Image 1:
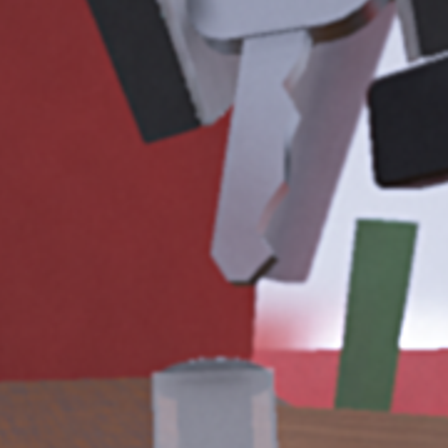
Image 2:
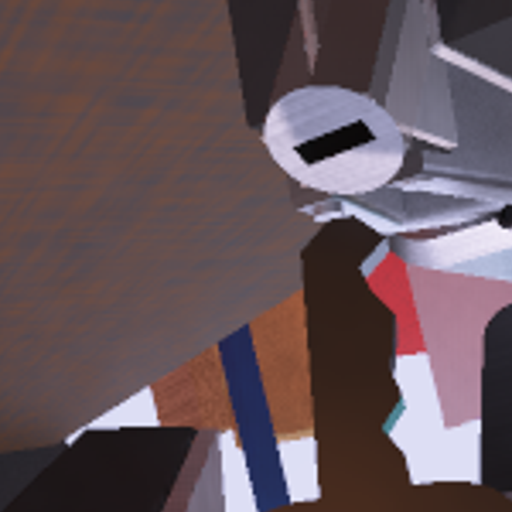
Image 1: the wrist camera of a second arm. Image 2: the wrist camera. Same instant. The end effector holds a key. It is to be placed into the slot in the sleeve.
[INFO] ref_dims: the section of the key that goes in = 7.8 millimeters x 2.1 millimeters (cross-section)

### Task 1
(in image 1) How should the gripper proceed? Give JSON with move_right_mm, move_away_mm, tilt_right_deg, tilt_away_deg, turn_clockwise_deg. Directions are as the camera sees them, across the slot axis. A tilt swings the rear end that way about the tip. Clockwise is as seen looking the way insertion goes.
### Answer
{"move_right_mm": -3.6, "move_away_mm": -0.1, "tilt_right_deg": -11, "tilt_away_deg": 9, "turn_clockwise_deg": -25}
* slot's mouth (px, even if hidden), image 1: (213, 383)
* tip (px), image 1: (241, 283)
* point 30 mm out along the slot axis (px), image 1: (203, 137)
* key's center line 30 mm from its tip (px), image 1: (282, 18)
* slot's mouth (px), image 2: (334, 142)
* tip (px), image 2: (342, 225)
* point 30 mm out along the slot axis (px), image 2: (270, 402)
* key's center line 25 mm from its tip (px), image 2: (366, 471)
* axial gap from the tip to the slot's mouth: 11.7 mm
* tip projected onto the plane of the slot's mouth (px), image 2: (364, 130)
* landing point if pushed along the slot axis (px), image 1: (245, 382)
